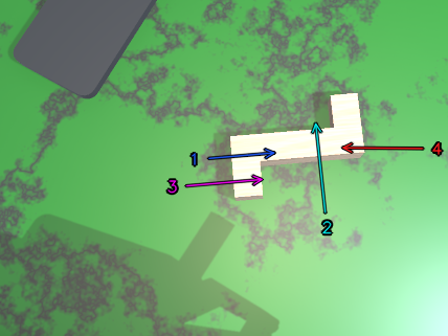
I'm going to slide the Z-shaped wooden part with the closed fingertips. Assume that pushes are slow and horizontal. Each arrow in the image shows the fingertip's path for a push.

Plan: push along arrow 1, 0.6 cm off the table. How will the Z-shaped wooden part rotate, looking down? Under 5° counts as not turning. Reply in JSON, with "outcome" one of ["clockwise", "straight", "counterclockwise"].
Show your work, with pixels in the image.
The push goes from (208, 158) to (273, 152).
In the image, it goes mostly right.
The center of mass is at (296, 147).
The push's line passes through the center of mass.
Pushing right, through the center of mass, slides it with almost no turn.
Answer: {"outcome": "straight"}
